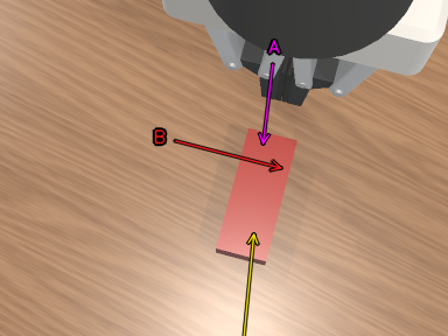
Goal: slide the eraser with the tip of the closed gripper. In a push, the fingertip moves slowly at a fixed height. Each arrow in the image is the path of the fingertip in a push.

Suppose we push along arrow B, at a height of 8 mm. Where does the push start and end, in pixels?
From [175, 140] to [280, 168]

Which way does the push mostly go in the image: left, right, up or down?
right

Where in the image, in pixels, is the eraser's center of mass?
[256, 196]

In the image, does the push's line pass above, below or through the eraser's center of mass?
Above it

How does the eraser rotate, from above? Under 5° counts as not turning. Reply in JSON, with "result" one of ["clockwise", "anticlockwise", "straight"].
{"result": "clockwise"}
